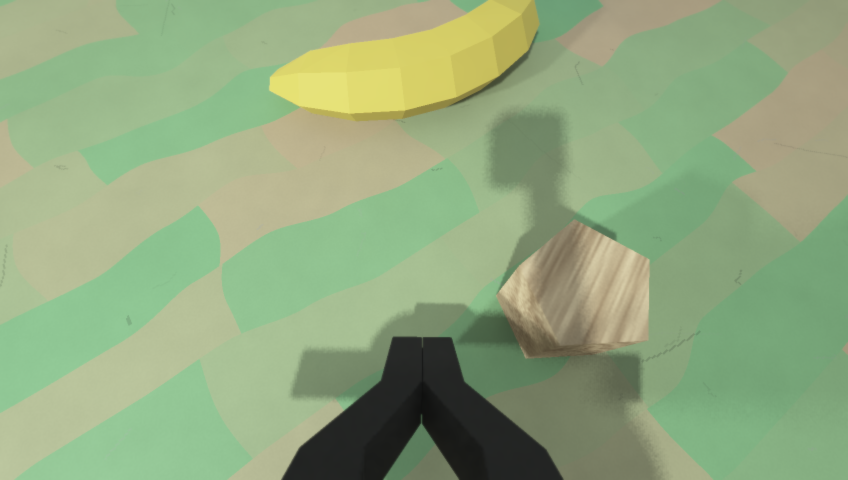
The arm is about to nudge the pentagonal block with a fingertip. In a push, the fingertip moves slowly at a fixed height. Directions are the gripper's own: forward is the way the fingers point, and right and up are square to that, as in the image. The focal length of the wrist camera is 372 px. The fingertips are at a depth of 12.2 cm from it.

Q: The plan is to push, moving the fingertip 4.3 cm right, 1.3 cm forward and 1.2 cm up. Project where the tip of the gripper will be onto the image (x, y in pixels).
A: [546, 306]

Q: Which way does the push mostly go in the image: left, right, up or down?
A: right

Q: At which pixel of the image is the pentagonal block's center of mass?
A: [567, 298]

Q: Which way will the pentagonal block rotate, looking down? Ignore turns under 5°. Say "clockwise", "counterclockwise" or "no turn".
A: no turn
